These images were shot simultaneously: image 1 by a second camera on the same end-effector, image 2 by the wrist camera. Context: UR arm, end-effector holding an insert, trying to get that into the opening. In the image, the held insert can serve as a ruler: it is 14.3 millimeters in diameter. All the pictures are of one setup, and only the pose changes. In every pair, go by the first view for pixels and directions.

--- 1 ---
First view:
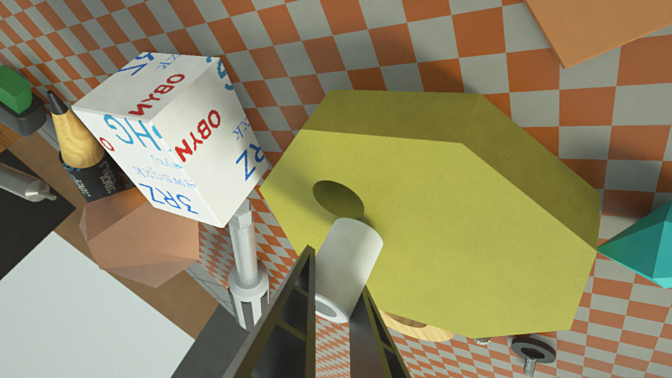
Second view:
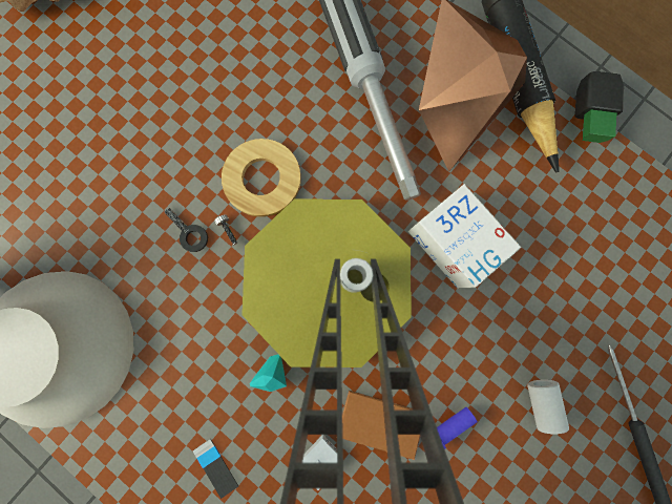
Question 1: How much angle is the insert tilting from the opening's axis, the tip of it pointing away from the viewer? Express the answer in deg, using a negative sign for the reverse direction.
-1.5
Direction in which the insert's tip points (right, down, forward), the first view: [0.43, -0.73, 0.53]

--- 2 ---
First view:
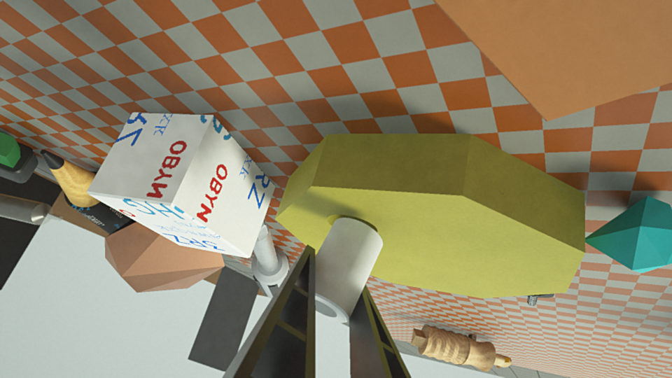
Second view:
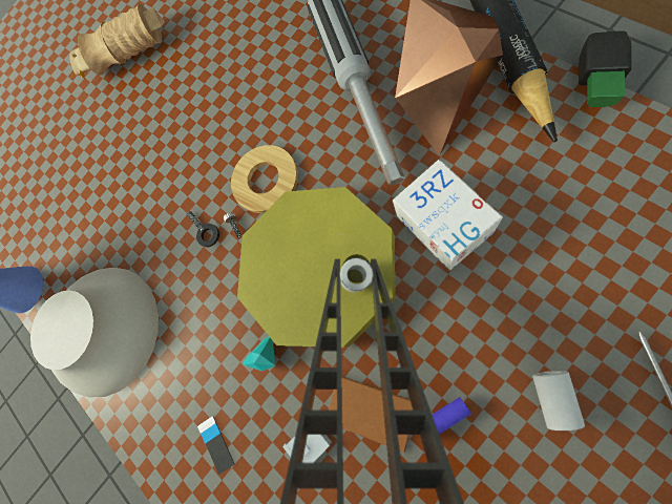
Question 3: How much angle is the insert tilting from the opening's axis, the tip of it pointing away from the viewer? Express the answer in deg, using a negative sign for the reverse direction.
9.9
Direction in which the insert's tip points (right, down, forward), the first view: [0.43, -0.73, 0.53]

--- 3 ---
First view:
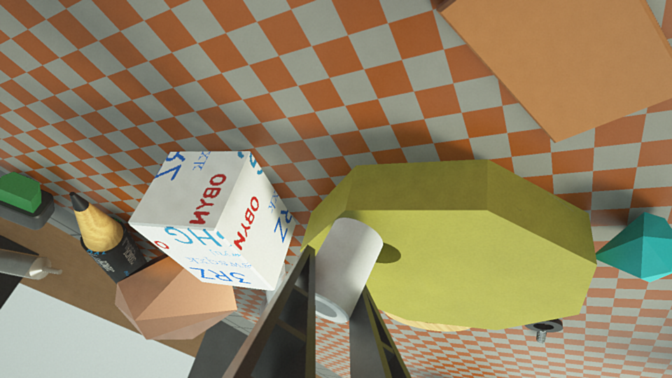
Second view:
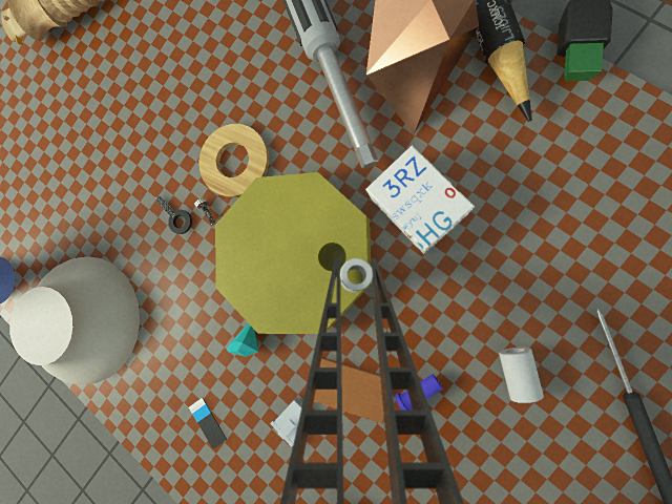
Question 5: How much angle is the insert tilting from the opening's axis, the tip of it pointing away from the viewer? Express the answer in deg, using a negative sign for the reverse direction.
1.2
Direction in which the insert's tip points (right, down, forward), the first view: [0.43, -0.73, 0.53]
